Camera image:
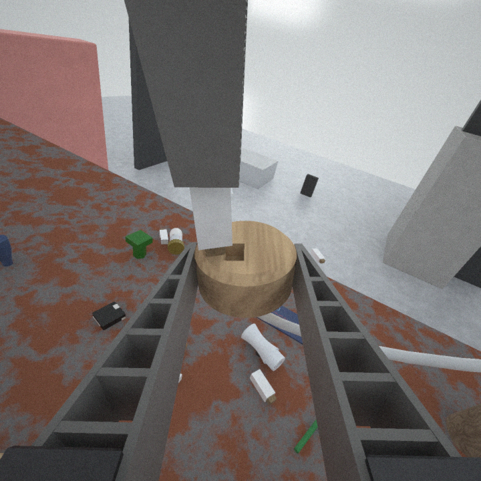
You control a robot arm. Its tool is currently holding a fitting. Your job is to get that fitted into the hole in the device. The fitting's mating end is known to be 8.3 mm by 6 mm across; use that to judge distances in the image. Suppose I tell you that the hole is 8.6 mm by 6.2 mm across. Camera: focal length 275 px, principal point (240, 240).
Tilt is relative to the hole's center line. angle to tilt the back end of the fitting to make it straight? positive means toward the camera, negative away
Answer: -6°
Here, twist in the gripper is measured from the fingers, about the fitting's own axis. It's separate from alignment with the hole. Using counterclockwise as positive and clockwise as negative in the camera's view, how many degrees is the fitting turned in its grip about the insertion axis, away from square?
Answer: +12°
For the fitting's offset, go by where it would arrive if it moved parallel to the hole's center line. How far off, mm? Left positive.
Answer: 6.1 mm
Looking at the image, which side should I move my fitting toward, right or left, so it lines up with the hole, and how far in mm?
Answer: Right, 6.1 mm
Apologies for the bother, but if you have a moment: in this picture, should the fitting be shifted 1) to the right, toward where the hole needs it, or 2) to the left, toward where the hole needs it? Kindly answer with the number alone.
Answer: 1
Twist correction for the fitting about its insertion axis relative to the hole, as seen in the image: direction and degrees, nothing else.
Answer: clockwise 12°
